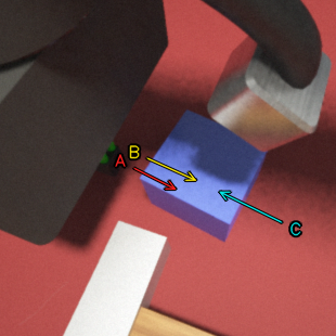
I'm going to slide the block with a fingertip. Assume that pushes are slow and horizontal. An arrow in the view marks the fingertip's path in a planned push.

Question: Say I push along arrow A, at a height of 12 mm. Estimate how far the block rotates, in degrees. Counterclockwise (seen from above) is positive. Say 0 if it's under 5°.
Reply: 18

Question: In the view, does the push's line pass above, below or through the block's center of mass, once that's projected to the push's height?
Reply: Below it

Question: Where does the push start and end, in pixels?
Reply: From (134, 168) to (174, 188)
